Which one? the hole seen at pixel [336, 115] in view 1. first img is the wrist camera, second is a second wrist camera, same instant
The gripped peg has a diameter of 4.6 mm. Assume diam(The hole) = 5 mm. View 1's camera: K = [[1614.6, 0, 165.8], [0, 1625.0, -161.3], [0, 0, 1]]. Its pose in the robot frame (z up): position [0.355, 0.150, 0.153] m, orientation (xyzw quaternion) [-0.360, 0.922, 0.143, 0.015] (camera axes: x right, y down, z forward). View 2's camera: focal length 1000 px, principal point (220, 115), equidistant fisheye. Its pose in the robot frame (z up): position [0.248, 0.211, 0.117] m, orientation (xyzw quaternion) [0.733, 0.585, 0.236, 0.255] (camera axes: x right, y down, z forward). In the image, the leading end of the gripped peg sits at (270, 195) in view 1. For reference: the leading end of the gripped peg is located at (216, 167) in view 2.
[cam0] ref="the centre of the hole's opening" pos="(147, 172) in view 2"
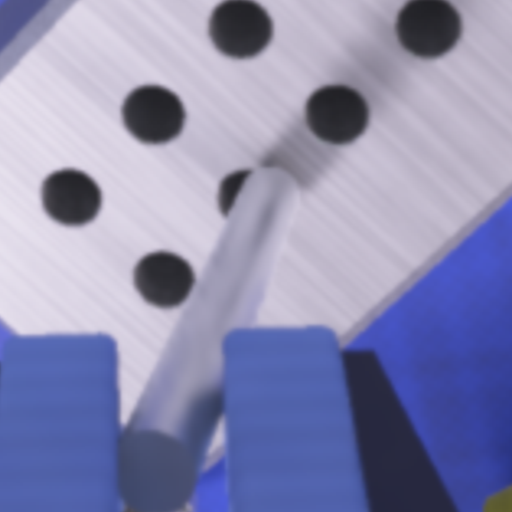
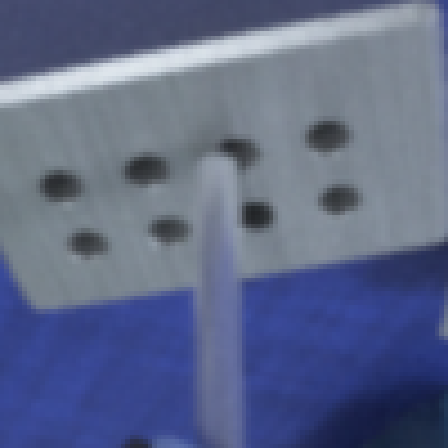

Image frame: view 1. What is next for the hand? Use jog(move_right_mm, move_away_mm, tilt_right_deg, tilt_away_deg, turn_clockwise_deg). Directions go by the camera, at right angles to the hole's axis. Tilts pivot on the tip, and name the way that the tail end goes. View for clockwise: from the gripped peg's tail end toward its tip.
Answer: jog(4.3, -6.6, 5, 9, 0)
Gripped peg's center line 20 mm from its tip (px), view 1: (230, 291)
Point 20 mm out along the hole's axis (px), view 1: (327, 243)
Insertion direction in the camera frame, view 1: [0.13, -0.25, 0.96]
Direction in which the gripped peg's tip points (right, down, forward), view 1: [0.20, -0.10, 0.98]
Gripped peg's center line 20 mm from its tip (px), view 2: (218, 332)
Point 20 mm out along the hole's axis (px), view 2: (146, 315)
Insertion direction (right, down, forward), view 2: [-0.05, -0.65, 0.76]
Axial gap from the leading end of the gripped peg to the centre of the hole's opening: 1.7 mm
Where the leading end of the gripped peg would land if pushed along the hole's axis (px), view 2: (215, 156)
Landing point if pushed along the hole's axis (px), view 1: (272, 185)
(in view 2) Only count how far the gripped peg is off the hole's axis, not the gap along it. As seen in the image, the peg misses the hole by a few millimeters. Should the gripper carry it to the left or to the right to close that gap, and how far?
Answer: To the left, 7.6 mm
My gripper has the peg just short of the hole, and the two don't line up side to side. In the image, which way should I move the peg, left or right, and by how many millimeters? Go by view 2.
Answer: Left, 7.6 mm
